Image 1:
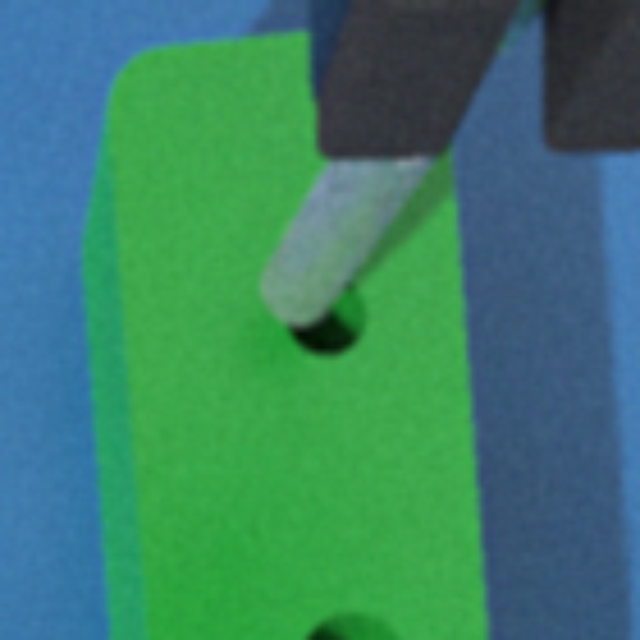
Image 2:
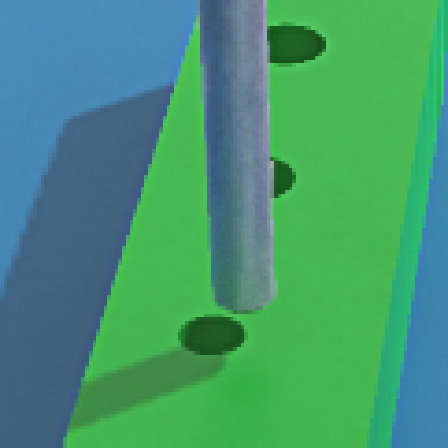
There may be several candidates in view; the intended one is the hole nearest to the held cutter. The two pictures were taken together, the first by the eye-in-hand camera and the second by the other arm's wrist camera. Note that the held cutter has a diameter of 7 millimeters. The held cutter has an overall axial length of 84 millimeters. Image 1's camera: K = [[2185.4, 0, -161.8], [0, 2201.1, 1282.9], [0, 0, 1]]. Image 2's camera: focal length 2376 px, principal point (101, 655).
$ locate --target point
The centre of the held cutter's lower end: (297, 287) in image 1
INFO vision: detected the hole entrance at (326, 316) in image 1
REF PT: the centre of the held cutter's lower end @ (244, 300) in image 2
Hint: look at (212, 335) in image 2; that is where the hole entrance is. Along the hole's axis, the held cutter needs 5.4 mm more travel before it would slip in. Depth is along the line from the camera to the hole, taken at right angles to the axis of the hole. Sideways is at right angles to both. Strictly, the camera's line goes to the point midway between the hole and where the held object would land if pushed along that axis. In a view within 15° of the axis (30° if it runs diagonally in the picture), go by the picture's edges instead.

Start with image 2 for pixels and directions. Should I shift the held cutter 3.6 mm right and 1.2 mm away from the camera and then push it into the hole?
No. That move goes the wrong way. Swing the held cutter's top 5° toward the camera, pivoting on its lower end. Shift the held cutter 3.6 mm left and 1.2 mm away from the camera. Then push it straight in.
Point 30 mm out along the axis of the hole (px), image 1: (399, 160)
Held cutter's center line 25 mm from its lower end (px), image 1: (368, 178)
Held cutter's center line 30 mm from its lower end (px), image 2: (233, 43)
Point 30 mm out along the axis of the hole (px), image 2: (208, 96)
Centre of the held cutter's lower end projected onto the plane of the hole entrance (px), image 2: (244, 340)
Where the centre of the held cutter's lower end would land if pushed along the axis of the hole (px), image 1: (286, 312)
